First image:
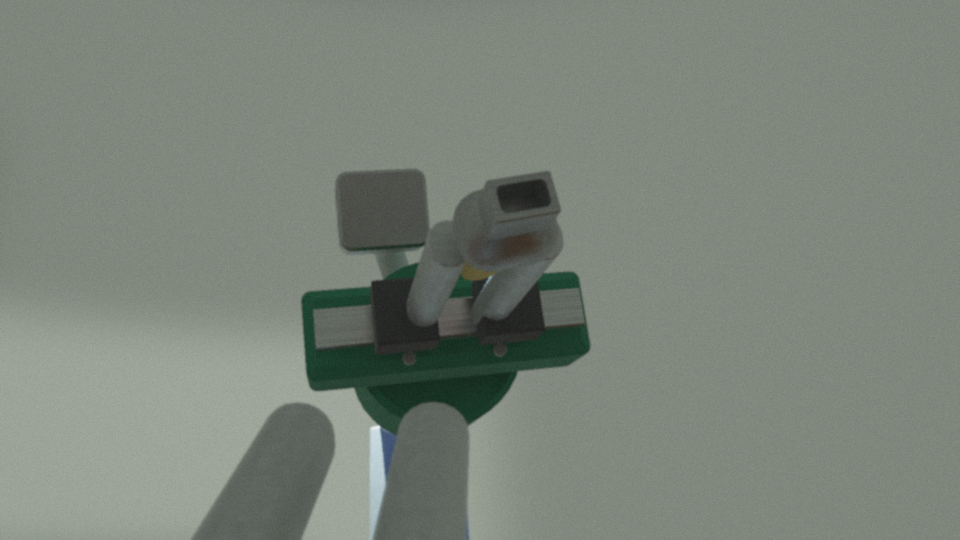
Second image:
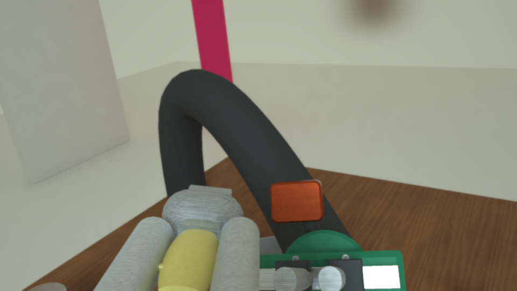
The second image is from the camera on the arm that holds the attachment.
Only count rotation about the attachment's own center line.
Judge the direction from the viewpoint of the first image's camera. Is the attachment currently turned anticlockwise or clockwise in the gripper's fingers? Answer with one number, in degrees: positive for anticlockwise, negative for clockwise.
6

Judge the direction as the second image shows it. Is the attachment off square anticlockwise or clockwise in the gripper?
Clockwise

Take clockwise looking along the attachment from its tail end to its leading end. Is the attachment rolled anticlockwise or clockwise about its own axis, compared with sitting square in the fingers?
Clockwise

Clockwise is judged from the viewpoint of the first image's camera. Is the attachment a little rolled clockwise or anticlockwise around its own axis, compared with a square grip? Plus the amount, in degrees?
6 degrees anticlockwise
